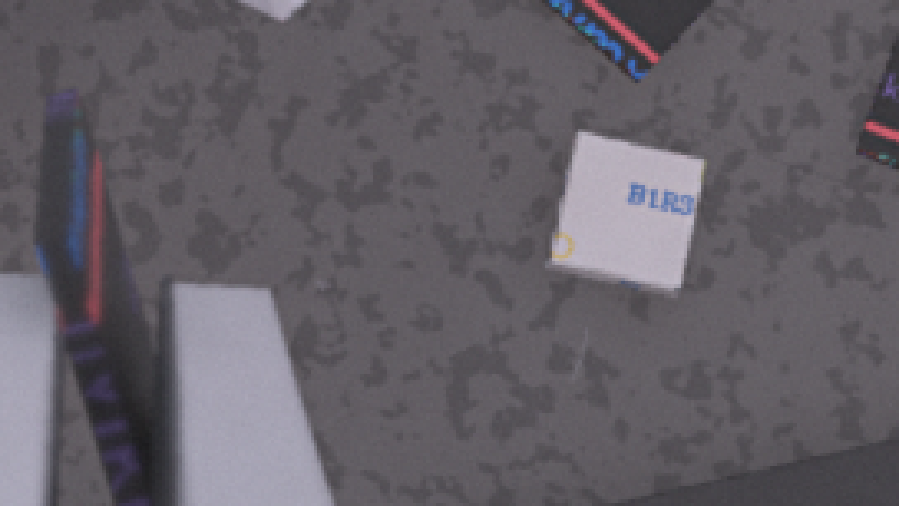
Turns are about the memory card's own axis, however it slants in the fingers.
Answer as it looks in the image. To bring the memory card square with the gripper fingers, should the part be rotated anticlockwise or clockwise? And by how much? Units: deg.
Clockwise, 18.9 degrees
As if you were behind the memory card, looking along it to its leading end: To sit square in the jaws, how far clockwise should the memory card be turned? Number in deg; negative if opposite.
18.9
